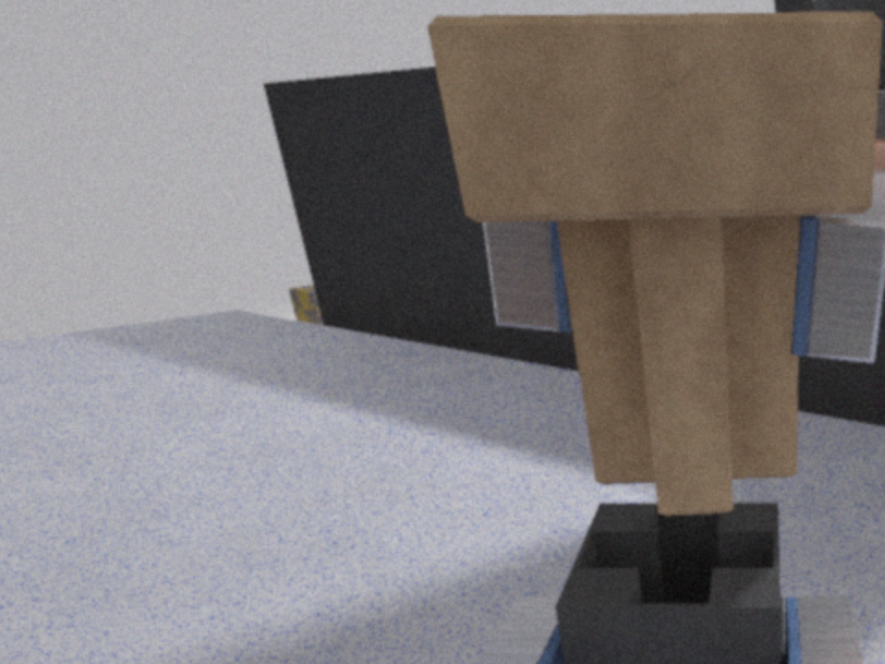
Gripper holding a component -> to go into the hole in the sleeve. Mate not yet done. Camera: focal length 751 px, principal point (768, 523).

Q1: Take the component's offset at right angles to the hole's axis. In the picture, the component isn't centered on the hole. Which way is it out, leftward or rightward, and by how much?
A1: Rightward, 5 mm
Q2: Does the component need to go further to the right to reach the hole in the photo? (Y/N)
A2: N
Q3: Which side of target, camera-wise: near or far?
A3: Near.
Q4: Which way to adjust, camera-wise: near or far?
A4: Far.
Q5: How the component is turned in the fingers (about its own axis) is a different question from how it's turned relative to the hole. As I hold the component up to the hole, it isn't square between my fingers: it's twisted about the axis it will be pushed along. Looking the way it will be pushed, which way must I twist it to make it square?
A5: Clockwise
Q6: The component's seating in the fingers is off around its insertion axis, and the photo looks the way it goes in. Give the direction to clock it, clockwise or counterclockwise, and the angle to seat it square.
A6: clockwise, 12.6°
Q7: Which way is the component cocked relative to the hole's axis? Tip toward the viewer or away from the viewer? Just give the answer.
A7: Away
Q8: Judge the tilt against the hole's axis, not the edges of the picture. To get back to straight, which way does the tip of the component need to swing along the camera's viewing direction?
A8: Toward the camera
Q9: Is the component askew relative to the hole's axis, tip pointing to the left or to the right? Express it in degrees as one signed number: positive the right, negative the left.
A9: 0.9
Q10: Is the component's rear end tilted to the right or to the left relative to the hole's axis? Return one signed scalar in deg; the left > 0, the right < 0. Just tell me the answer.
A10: 0.9
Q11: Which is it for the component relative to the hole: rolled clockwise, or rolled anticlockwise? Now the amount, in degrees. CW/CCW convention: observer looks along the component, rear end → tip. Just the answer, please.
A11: 3.9° anticlockwise
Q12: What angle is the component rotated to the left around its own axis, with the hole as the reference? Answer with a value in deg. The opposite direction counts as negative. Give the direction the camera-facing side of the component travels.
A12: -3.9
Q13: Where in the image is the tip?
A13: (697, 468)
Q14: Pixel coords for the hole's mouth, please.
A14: (679, 549)
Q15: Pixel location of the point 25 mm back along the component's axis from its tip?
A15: (689, 339)
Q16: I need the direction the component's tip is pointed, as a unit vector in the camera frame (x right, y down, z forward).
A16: [0.01, 0.86, 0.52]
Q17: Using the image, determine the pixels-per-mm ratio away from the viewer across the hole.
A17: 2.5
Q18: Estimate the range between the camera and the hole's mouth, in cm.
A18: 15.7 cm
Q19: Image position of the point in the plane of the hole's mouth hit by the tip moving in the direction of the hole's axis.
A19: (702, 558)
